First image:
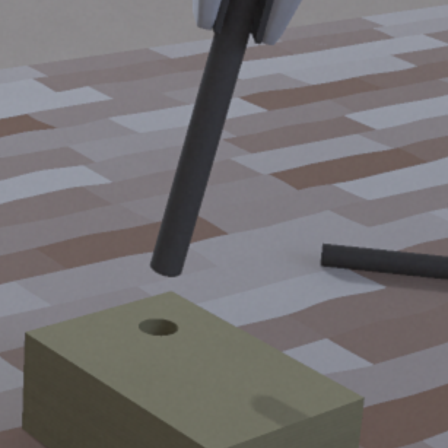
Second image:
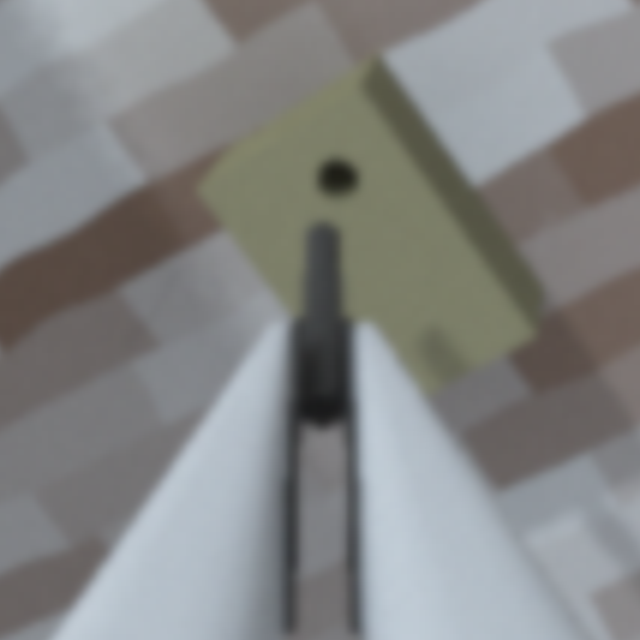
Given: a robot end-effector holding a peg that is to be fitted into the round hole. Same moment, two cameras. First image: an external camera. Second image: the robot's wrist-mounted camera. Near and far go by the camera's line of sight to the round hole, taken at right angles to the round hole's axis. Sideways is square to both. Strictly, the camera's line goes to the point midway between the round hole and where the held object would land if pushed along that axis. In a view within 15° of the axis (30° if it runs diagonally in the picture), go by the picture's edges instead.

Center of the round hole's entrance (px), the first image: (158, 327)
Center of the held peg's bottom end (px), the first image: (165, 270)
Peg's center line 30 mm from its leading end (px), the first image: (225, 57)
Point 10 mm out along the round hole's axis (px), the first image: (162, 259)
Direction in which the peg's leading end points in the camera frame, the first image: [-0.26, 0.90, 0.36]
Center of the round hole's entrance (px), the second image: (338, 179)
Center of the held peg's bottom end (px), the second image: (322, 238)
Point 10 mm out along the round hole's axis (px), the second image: (322, 209)
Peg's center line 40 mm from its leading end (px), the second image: (322, 393)
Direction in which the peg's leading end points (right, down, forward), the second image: [0.00, -0.30, 0.95]
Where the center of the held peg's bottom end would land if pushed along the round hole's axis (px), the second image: (338, 207)
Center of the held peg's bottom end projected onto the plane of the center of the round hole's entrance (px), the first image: (160, 339)
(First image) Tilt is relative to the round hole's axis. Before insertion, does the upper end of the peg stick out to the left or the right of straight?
right
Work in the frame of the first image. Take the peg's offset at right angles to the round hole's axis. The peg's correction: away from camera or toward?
Away from the camera.
